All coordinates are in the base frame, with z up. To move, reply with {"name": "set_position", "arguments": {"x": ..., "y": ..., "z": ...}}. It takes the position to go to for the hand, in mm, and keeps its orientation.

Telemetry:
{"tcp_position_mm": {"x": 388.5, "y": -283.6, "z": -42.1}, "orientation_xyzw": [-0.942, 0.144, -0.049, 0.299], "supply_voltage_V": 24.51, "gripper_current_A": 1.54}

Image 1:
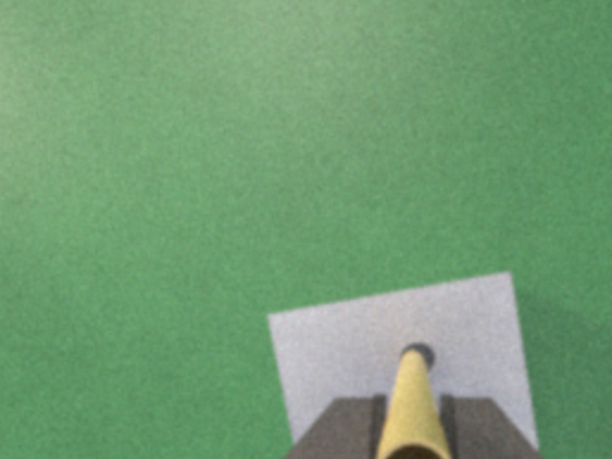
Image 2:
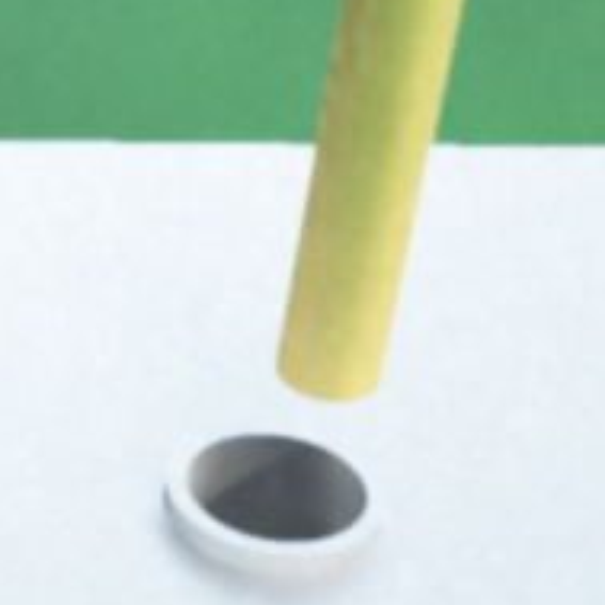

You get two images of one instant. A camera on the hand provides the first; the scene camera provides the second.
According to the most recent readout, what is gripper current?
1.54 A
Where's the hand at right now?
{"x": 388.5, "y": -283.6, "z": -42.1}
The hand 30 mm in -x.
{"name": "set_position", "arguments": {"x": 358.5, "y": -283.6, "z": -42.1}}
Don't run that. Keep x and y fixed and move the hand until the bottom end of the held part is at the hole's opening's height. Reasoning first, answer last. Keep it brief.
Now at {"x": 388.5, "y": -283.6, "z": -42.1}
Move by {"x": 0.0, "y": 0.0, "z": -9.9}
x: 388.5 + 0.0 = 388.5
y: -283.6 + 0.0 = -283.6
z: -42.1 - 9.9 = -52.0
Answer: {"name": "set_position", "arguments": {"x": 388.5, "y": -283.6, "z": -52.0}}
